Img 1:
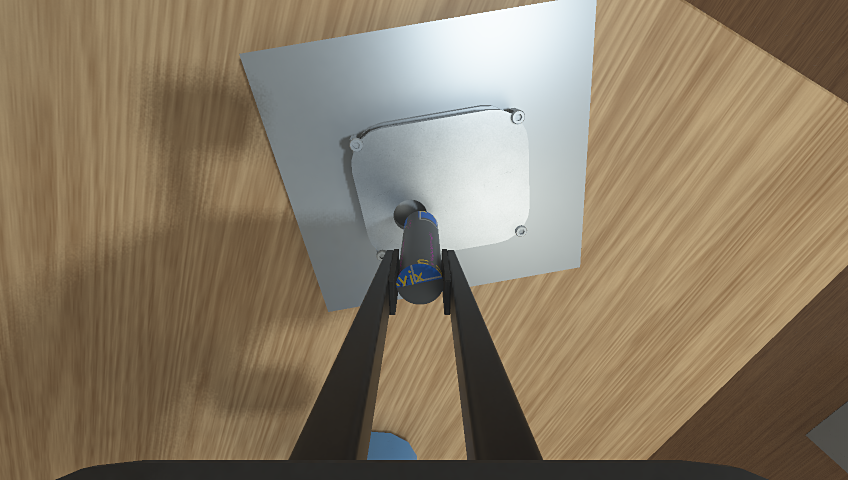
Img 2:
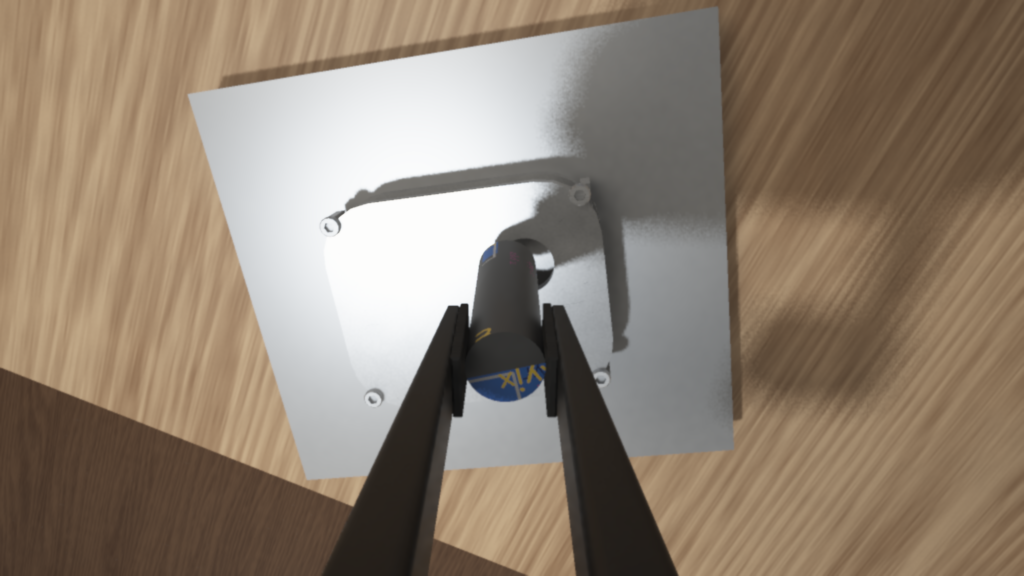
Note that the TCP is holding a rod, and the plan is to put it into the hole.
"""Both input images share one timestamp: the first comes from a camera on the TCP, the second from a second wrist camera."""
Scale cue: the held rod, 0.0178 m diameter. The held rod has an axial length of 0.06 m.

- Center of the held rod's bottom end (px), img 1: (421, 226)
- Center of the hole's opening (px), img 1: (410, 215)
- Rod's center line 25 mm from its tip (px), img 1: (420, 246)
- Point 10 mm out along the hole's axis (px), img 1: (411, 223)
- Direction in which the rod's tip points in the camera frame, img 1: [0.00, -0.40, 0.92]
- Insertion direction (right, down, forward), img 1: [-0.09, -0.45, 0.89]
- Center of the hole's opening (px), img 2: (525, 266)
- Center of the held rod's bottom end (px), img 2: (507, 267)
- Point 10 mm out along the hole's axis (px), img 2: (523, 276)
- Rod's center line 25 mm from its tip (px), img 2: (506, 301)
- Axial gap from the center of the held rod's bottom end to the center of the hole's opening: 10 mm
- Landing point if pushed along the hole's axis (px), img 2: (510, 258)
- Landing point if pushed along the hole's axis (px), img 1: (419, 219)
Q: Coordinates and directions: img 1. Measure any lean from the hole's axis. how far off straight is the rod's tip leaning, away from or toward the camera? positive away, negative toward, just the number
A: +4°
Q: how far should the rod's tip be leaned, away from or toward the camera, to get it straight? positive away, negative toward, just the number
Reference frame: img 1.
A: -4°
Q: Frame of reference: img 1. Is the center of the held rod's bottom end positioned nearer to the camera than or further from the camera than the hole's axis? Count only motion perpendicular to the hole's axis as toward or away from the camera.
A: Further
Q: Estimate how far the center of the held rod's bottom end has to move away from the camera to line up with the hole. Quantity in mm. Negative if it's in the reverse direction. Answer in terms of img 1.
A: -3
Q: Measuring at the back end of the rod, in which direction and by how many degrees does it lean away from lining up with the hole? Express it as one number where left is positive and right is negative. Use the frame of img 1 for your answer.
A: +5°
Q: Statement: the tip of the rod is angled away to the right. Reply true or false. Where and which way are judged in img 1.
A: true
